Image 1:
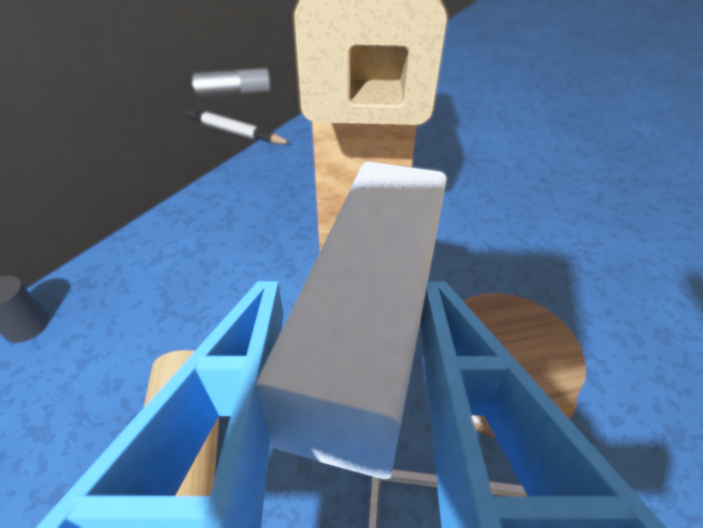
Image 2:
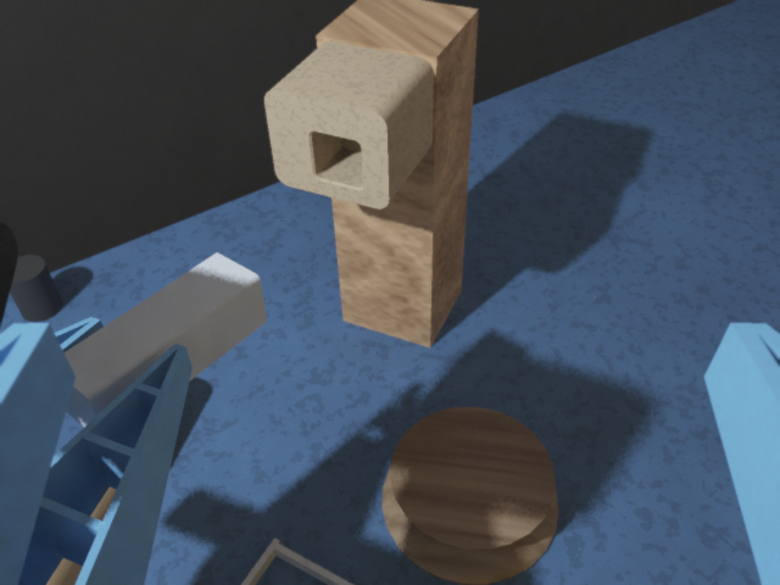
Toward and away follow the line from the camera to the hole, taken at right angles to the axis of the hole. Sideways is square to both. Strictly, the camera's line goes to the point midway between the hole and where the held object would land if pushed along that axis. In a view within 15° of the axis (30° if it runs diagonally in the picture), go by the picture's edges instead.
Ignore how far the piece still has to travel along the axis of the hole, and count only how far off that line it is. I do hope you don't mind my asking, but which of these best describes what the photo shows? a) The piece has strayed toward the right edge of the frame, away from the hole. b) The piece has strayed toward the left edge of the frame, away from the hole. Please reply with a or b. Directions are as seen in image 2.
a
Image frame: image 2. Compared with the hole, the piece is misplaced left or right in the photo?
Right
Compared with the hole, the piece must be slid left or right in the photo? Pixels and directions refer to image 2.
Left
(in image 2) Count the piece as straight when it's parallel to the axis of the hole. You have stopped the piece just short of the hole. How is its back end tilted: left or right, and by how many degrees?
Left, 12°
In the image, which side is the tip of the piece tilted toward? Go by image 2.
Right
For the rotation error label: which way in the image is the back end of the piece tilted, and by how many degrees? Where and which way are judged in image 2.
Left, 12°
